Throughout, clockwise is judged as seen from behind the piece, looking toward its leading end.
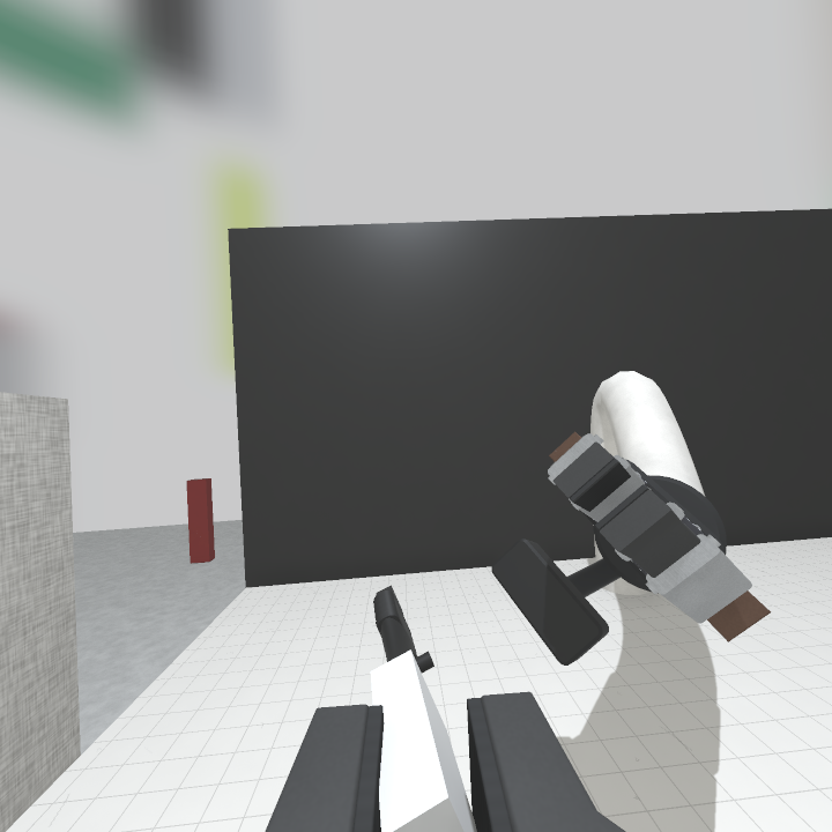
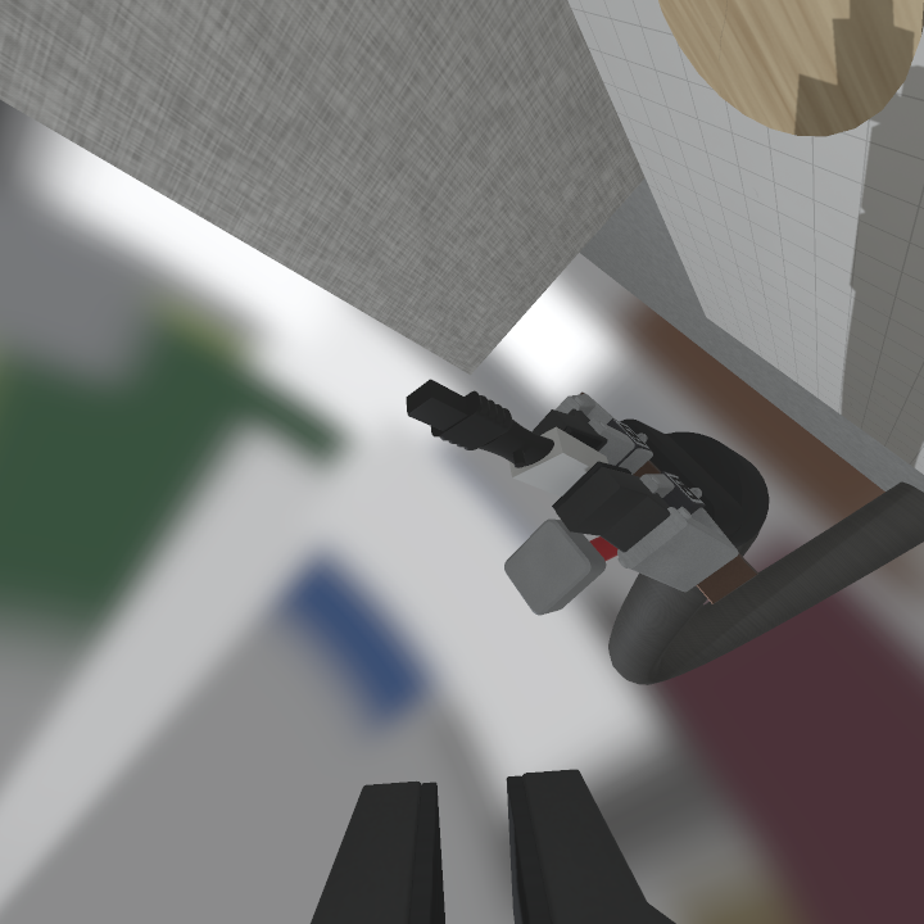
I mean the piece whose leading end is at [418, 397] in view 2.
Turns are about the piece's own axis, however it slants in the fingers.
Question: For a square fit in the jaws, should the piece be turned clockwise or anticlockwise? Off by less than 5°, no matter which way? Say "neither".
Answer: Clockwise
